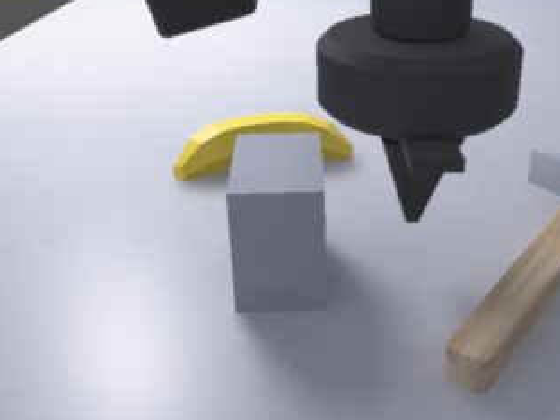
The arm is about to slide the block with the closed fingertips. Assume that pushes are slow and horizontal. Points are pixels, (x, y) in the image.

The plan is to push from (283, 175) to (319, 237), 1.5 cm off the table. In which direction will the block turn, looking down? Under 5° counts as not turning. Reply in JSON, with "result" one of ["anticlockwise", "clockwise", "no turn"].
{"result": "clockwise"}
